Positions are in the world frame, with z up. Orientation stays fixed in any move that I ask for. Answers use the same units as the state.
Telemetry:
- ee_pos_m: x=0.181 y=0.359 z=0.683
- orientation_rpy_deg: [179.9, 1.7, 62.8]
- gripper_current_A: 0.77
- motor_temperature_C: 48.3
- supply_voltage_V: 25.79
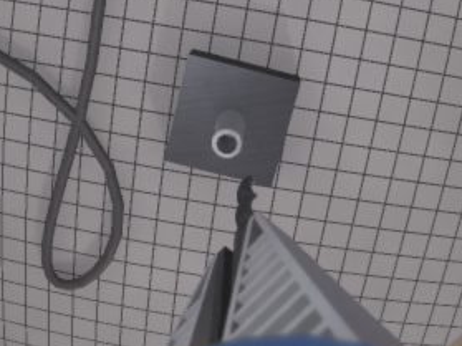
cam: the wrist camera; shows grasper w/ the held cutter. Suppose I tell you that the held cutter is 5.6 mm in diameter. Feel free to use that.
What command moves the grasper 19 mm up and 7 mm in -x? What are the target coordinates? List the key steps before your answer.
Now at x=0.181 y=0.359 z=0.683
Move by x=-0.007 y=0.000 z=0.019
x: 0.181 - 0.007 = 0.174
y: 0.359 + 0.000 = 0.359
z: 0.683 + 0.019 = 0.702
Final answer: x=0.174 y=0.359 z=0.702
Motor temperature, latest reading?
48.3 C
